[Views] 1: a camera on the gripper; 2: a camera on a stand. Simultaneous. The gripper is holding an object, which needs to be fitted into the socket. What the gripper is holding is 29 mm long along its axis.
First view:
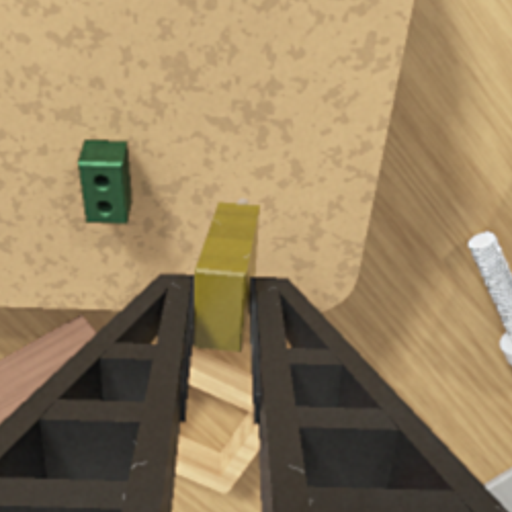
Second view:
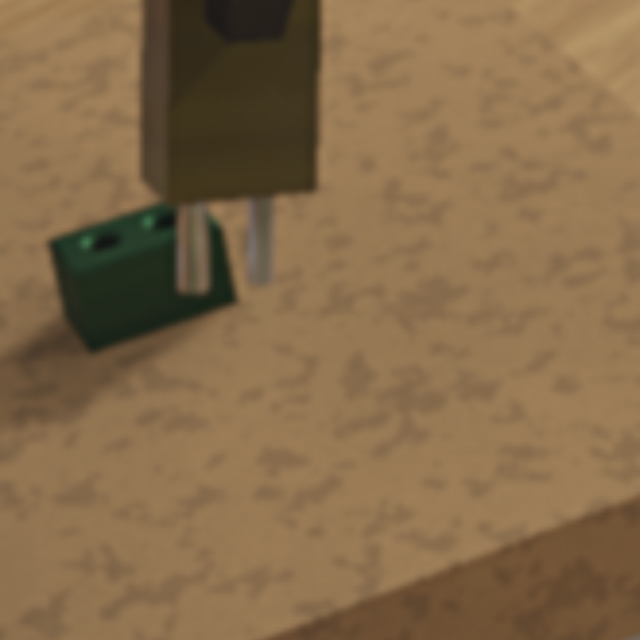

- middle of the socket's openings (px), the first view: [102, 195]
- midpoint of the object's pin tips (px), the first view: [242, 219]
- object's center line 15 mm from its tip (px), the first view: [231, 261]
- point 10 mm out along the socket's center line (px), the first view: [93, 233]
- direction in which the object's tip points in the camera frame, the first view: [0.12, -0.47, 0.87]
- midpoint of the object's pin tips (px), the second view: [226, 285]
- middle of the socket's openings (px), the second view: [134, 230]
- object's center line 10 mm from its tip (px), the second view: [229, 150]
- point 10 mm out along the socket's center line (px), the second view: [109, 117]
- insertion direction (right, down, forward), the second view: [0.13, 0.89, 0.43]
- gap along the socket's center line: 5.9 mm
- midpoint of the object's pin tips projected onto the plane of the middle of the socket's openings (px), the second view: [240, 355]
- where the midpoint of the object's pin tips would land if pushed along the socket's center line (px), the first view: [242, 197]
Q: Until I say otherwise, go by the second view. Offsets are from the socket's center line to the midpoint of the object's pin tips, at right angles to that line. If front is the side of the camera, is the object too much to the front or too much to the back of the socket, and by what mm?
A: Too much to the front, 22.1 mm.
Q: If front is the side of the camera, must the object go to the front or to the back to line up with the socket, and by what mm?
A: To the back, 22.1 mm.
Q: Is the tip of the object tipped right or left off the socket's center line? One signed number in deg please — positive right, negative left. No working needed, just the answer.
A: -12
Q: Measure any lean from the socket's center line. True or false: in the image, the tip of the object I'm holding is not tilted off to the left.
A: False
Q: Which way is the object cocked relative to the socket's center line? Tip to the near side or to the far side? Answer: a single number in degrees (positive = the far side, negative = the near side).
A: -9
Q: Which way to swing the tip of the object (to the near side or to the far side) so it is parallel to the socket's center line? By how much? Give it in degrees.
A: 9° to the far side
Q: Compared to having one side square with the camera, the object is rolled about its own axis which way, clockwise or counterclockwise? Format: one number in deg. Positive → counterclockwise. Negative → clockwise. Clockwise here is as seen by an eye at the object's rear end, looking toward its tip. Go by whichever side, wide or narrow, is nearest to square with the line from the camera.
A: 20
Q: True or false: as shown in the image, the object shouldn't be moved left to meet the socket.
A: False
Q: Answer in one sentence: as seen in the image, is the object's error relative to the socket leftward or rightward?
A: Its error is rightward.
